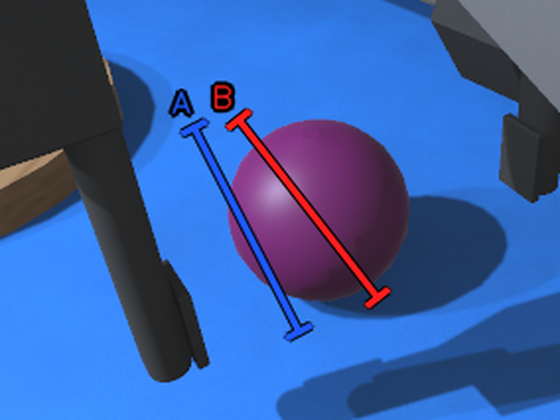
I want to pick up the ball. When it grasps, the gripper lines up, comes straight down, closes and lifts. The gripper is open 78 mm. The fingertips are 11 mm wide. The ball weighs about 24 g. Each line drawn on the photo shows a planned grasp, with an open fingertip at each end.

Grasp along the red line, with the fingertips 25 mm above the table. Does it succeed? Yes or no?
Yes
